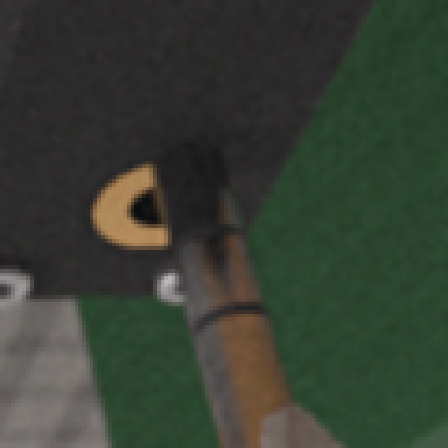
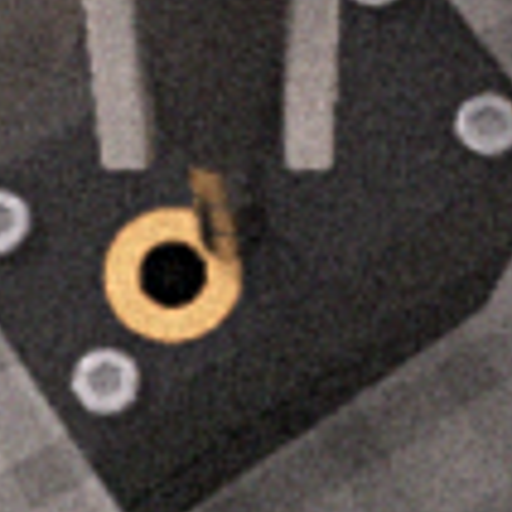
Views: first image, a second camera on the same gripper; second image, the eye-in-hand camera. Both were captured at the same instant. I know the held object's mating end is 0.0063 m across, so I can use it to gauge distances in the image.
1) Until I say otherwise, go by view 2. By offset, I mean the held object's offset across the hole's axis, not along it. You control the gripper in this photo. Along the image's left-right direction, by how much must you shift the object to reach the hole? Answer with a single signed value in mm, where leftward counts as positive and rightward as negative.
+6.0 mm
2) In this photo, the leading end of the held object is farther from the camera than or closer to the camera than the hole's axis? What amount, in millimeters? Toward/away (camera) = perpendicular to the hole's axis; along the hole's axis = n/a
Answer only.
3.0 mm farther
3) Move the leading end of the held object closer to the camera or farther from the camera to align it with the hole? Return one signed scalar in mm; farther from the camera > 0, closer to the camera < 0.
-3.0
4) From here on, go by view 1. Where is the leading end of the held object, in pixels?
x=185, y=159
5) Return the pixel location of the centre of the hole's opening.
x=164, y=205
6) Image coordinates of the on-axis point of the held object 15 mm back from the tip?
x=226, y=308
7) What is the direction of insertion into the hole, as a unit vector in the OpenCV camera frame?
[-0.27, -0.88, 0.39]
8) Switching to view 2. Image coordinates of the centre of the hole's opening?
x=172, y=274
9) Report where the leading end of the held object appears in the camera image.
x=231, y=232
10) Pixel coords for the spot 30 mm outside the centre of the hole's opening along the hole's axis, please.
x=147, y=169
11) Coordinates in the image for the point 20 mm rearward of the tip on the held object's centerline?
x=225, y=159
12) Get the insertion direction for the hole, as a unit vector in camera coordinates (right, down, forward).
[0.00, 0.23, 0.97]
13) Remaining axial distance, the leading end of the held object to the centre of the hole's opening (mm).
0.2 mm
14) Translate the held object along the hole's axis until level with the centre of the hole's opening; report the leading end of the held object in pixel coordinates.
x=231, y=232
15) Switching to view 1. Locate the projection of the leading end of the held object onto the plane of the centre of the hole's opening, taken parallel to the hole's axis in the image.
x=184, y=157
